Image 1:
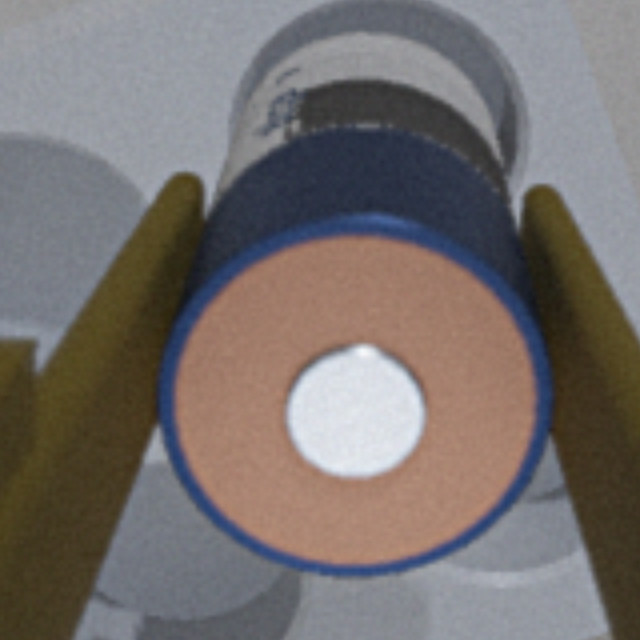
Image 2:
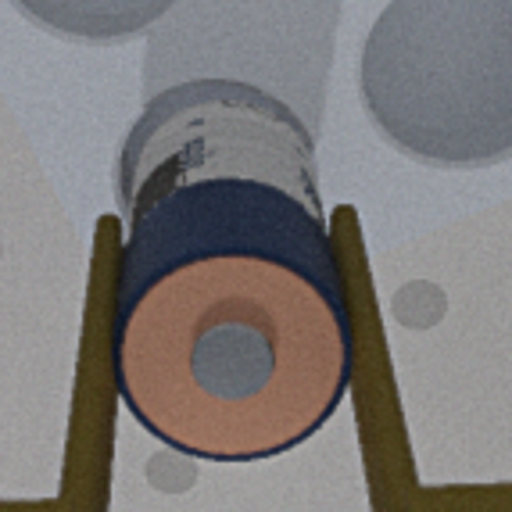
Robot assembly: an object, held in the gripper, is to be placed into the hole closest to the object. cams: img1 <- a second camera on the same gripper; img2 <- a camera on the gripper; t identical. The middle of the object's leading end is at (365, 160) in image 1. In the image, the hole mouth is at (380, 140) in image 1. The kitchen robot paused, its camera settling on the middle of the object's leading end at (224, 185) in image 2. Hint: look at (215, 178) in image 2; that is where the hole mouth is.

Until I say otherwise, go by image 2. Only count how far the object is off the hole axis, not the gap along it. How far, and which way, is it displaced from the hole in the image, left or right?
1.5 mm right
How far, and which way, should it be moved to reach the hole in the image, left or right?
1.5 mm left
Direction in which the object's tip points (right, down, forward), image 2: [0.01, -0.27, 0.96]
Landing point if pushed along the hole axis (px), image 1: (364, 145)
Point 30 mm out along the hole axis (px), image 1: (391, 254)
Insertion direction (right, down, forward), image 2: [0.05, -0.27, 0.96]
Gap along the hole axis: 4.6 mm
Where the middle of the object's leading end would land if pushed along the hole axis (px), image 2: (225, 174)
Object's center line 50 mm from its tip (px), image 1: (356, 405)
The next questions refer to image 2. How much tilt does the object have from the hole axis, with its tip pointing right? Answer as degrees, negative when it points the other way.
-2
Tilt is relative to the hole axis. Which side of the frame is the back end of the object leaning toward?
Right
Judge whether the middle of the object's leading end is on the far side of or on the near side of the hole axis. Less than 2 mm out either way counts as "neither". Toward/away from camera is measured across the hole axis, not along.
neither
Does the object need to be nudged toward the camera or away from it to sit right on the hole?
Away from it
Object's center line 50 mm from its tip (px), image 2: (232, 358)
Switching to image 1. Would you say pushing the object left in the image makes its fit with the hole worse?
Yes
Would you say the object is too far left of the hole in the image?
Yes
